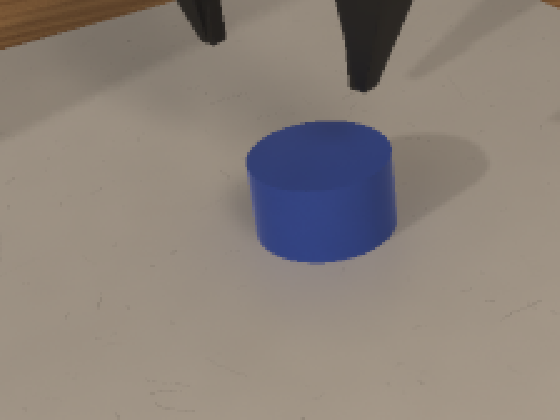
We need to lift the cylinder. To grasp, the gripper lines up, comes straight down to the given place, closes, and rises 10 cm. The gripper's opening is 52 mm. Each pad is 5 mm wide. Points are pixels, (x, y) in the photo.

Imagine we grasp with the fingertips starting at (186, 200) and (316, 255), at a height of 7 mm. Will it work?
No.
